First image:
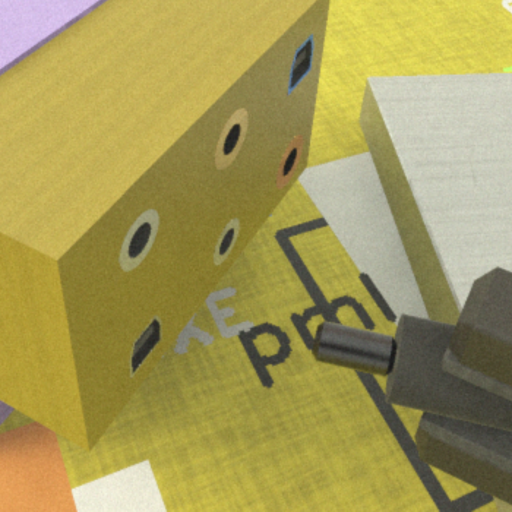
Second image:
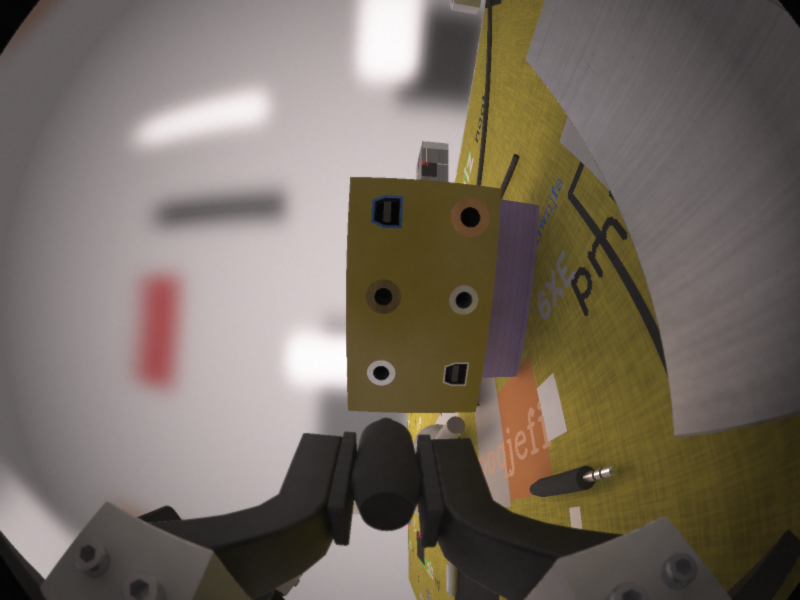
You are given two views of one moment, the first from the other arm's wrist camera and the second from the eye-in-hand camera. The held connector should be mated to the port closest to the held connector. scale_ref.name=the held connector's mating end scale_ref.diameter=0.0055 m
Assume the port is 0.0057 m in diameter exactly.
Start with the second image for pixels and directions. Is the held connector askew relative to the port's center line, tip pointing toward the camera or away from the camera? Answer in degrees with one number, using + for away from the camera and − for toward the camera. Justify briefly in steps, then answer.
Tip at [386, 426]
30 mm back along its center line: [386, 488]
If it were straight, that would be at [385, 520]
The difference has a component of 27.1 px toward the camera
At about 3.32 px/mm, that's 27.1 / 3.32 = 8.2 mm
Its tail end leans asin(8.2 / 30) = 16° that way, so its tip points away from the camera
=> 16
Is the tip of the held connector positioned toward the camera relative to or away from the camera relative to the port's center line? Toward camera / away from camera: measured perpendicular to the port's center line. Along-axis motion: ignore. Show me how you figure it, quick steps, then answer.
The second image: tip at [386, 426], port at [381, 373]
The first image: tip at [314, 339], port at [139, 240]
Let g be the gap along the axis, d the offset away from the second image's camera, and s the offset to the right in the second image
s ≈ 2.2 mm
In the second image it looks 13.9 mm out along the axis: 0.45 g + 0.89 d - 0.02 s = 13.9
In the first image it looks 27.2 mm out along the axis: 0.91 g - 0.24 d + 0.33 s = 27.2
Solving: g = 29.3 mm, d = 0.8 mm
=> Away
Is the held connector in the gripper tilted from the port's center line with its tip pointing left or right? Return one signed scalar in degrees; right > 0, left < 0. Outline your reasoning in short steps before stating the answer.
Tip at [386, 426]
30 mm back along its center line: [386, 488]
If it were straight, that would be at [385, 520]
The difference has a component of 0.1 px left
At about 5.85 px/mm, that's 0.1 / 5.85 = 0.0 mm
Its tail end leans asin(0.0 / 30) = 0° that way
=> 0
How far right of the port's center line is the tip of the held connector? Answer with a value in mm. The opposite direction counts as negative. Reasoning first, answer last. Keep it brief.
Tip at [386, 426], port at [381, 373]
Gap along the axis ≈ 29.3 mm
Pushed straight in, it lands at [387, 375]
Its miss has a component of 6.3 px right
Scale that way ≈ 2.9 px/mm
Offset = 6.3 / 2.9 = 2.2 mm
=> 2.2
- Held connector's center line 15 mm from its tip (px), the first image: [423, 364]
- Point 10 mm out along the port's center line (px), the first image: [197, 267]
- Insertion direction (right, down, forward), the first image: [-0.88, -0.36, 0.29]
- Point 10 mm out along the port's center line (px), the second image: [380, 387]
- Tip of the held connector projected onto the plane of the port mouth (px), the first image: [136, 253]
